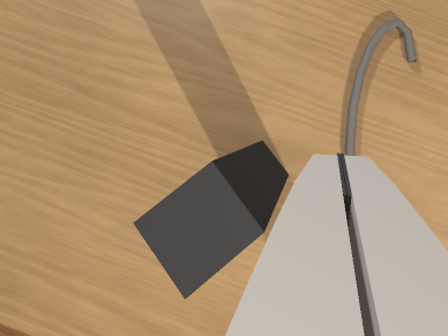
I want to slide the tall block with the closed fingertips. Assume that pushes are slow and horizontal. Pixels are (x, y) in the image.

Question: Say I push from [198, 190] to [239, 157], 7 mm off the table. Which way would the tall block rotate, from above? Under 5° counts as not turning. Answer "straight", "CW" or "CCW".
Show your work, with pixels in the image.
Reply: In the image, it goes mostly right.
The center of mass is at [238, 190]. Projected to the push's height, it's at [254, 174].
The push's line passes above the center of mass.
Pushing right, above the center of mass, turns it clockwise.
Answer: CW
